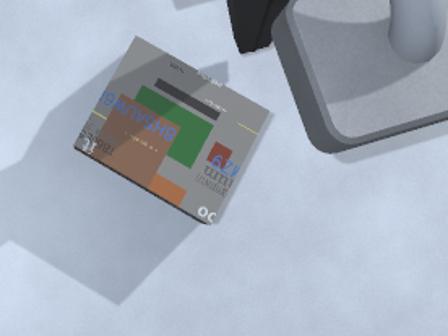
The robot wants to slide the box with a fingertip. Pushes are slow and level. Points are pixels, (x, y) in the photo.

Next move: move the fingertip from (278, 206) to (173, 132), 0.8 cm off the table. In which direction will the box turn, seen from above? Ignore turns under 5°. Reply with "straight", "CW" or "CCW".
straight
